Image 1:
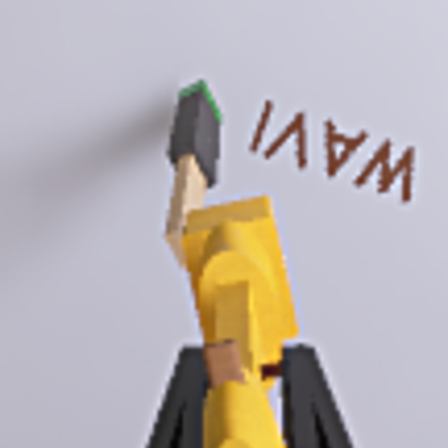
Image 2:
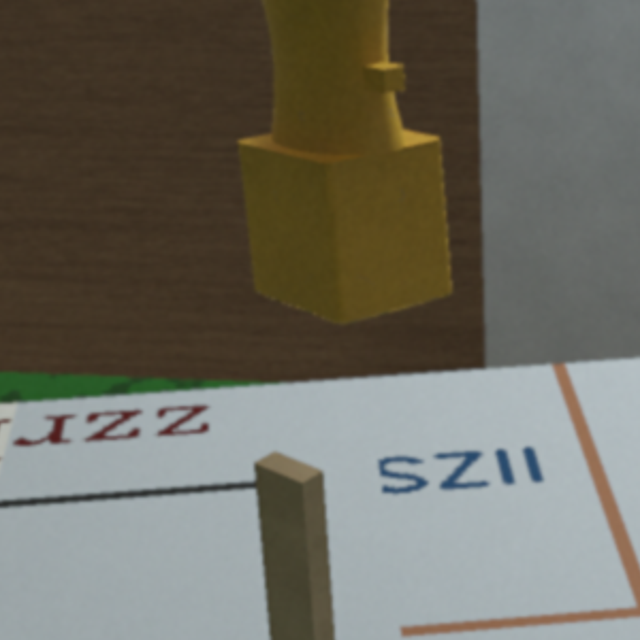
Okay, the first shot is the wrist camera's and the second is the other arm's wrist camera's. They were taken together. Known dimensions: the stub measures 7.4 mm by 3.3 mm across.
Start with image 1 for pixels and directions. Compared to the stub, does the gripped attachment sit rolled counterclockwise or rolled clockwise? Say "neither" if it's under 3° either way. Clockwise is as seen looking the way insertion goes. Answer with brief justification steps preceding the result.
Across its leading end, its midline runs from [196, 265] to [281, 248]
Matched to the stub, that would run from [199, 275] to [277, 238]
So it's rolled about 14° clockwise
=> Clockwise
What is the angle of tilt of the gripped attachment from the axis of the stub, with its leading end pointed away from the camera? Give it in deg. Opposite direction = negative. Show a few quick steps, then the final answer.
Leading end at [238, 257]
50 mm back along its center line: [242, 363]
If it were straight, that would be at [238, 414]
The difference has a component of 50.0 px closer to the camera
At about 7.57 px/mm, that's 50.0 / 7.57 = 6.6 mm
Its tail end leans asin(6.6 / 50) = 8° that way, so its leading end points farther from the camera
=> 8
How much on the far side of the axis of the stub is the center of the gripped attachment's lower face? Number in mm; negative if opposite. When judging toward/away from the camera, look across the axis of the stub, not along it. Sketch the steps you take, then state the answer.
Image 1: leading end at [238, 257], stub at [181, 250]
Image 2: leading end at [351, 293], stub at [288, 466]
Let g be the gap along the axis, d the offset away from image 1's camera, and s the offset to the right in image 1
s ≈ 10.1 mm
In image 1 it looks -0.3 mm out along the axis: 0.38 g + 0.92 d - 0.06 s = -0.3
In image 2 it looks 18.3 mm out along the axis: 0.87 g - 0.48 d + 0.11 s = 18.3
Solving: g = 16.2 mm, d = -6.4 mm
=> -6.4
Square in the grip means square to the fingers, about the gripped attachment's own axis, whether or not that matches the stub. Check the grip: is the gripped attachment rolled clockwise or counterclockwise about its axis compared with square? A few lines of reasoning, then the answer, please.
Across its leading end, its midline runs from [196, 265] to [281, 248]
Square in the fingers, that would run from [195, 258] to [282, 255]
So it's rolled about 10° counterclockwise
=> Counterclockwise
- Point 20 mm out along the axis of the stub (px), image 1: [175, 296]
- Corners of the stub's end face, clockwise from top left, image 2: [253, 462], [274, 450], [323, 470], [302, 482]
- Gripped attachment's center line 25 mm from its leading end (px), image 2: [330, 66]
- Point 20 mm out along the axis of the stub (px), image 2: [274, 299]
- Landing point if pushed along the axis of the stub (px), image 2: [359, 424]
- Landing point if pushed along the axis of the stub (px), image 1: [238, 222]
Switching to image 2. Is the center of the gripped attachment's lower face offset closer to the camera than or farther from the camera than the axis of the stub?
Farther
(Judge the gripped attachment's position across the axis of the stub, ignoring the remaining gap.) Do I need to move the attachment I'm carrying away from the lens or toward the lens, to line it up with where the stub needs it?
I need to move it toward the lens.
